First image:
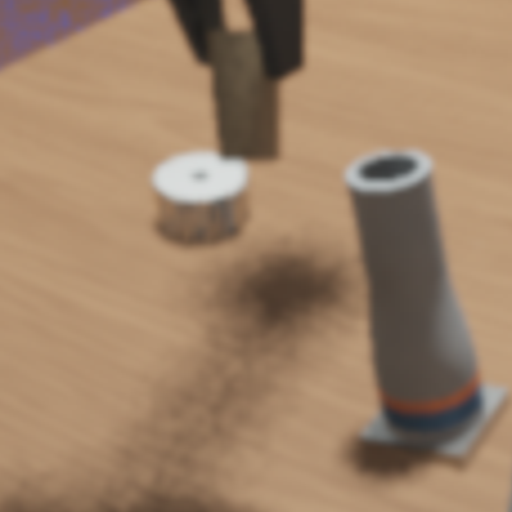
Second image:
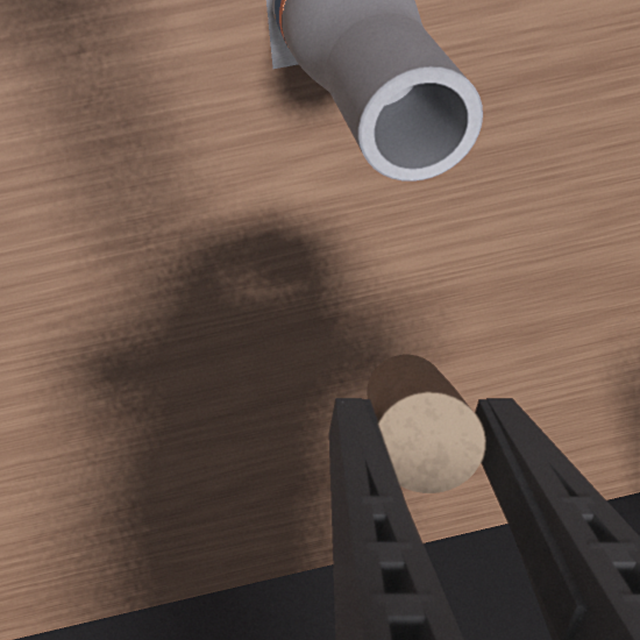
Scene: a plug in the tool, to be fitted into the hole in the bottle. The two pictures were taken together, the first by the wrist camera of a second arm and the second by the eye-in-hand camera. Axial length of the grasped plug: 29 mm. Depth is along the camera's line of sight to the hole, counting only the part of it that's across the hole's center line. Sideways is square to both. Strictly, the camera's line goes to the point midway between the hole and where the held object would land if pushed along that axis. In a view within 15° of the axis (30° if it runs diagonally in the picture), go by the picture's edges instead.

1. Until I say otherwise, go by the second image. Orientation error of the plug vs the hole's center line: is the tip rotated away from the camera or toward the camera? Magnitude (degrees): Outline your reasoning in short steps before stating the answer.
Tip at (405,390)
20 mm back along its center line: (421,425)
If it were straight, that would be at (437,466)
The difference has a component of 36.9 px toward the camera
At about 4.61 px/mm, that's 36.9 / 4.61 = 8.0 mm
Its back end leans asin(8.0 / 20) = 24° that way, so its tip points away from the camera
So: Away, 24 deg

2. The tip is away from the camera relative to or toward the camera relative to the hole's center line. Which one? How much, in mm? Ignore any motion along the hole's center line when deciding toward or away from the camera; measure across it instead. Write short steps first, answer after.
The second image: tip at (405,390), hole at (421,126)
The first image: tip at (249,161), hole at (387,168)
Let g be the gap along the axis, d the offset away from the second image's camera, and s the offset to the right in the second image
s ≈ -22.9 mm
In the second image it looks 37.8 mm out along the axis: 0.49 g + 0.87 d + 0.11 s = 37.8
In the first image it looks 6.3 mm out along the axis: 0.9 g - 0.42 d - 0.08 s = 6.3
Solving: g = 21.1 mm, d = 34.5 mm
So: Away, 34.5 mm

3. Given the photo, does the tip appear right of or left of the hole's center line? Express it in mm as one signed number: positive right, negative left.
-22.9
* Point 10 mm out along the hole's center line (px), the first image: (381,132)
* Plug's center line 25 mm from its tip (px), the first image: (244,48)
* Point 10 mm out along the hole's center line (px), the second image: (437,151)
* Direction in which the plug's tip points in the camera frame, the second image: [0.18, -0.21, 0.96]
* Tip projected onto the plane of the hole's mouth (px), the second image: (377,324)
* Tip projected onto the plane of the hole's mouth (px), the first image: (268,244)

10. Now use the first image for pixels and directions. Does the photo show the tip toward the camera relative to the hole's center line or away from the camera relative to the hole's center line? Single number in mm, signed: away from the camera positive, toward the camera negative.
-27.8

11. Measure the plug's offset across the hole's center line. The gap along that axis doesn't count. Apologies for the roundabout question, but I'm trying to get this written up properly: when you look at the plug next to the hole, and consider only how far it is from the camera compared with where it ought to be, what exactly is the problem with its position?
It's too close to the camera
